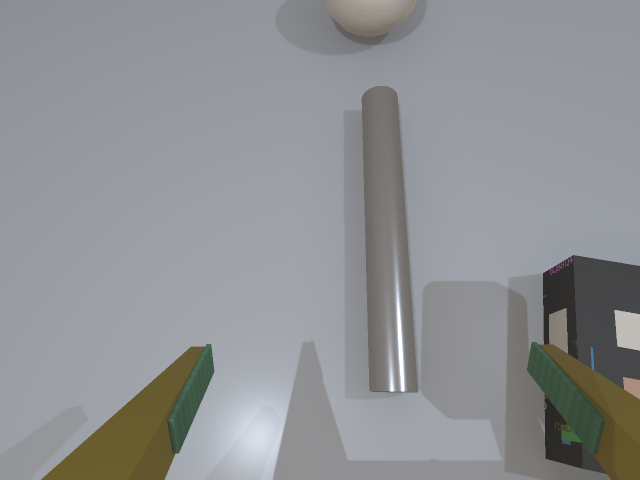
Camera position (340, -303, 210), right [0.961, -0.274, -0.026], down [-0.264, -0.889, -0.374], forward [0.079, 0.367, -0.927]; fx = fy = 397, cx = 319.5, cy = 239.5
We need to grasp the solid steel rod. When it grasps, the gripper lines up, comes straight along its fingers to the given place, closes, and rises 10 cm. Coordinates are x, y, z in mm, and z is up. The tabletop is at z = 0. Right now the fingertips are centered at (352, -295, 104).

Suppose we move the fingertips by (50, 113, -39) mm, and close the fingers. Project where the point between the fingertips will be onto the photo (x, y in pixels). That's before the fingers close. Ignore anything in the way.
(386, 91)

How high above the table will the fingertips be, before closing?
65 mm

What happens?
The fingers miss it, and close on air.

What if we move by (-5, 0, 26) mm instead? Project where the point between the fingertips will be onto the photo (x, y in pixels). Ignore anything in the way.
(356, 352)

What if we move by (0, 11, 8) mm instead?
(358, 310)

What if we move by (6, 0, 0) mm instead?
(391, 350)

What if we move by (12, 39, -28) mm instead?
(361, 247)

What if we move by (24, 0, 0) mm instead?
(456, 330)

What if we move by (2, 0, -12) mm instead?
(370, 359)
